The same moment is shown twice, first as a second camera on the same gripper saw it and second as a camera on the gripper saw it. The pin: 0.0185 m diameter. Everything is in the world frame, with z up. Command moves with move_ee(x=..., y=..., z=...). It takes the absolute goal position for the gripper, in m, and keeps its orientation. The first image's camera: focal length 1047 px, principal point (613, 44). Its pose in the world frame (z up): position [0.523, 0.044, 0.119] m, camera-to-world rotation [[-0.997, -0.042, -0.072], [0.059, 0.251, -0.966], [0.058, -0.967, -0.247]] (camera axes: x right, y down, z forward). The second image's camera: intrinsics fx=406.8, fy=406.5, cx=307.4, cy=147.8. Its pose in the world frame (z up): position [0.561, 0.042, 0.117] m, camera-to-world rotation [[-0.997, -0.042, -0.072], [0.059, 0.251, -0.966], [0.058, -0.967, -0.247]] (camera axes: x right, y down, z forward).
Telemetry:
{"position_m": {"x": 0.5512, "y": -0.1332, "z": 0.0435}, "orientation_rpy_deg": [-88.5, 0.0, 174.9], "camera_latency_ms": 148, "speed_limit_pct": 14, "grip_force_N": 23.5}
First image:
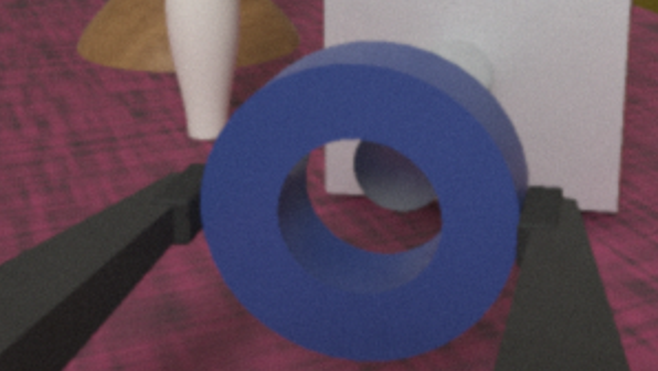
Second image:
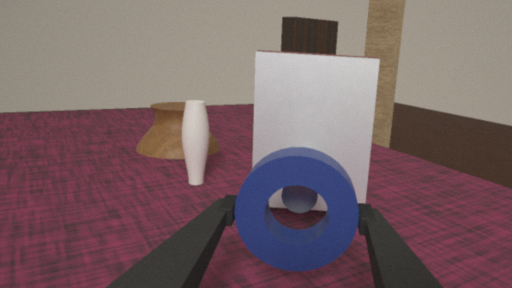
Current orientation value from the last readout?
[-88.5, 0.0, 174.9]
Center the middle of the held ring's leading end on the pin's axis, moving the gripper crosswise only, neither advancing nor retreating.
move_ee(x=0.5512, y=-0.1332, z=0.0413)
